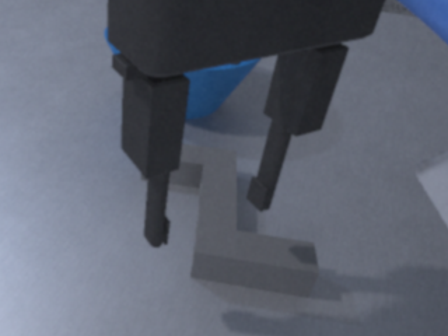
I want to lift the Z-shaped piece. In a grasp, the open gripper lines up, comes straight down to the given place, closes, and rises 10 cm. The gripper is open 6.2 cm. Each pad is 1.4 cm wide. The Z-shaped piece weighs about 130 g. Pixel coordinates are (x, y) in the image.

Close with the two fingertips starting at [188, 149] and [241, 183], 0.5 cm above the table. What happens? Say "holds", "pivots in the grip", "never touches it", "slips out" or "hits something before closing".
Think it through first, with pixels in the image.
Way in: clear.
The fingers overlap it by 2.0 cm from their tips.
They meet a corner or a slope.
That's too steep for friction to hold.
Answer: slips out
